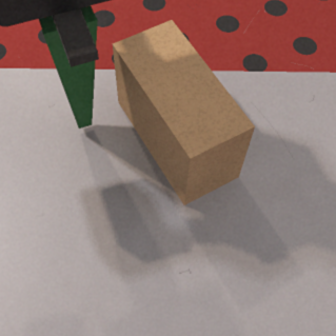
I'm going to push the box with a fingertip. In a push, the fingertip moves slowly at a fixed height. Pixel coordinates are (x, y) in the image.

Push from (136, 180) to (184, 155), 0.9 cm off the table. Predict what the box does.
It slides, and turns counterclockwise by about 20° (seen from above).
